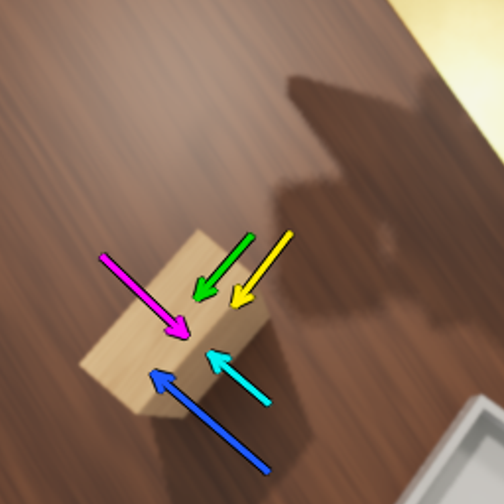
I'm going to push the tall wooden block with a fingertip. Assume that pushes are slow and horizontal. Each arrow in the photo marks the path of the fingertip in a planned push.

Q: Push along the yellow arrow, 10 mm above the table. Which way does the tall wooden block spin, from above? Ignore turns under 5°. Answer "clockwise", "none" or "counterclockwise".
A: none
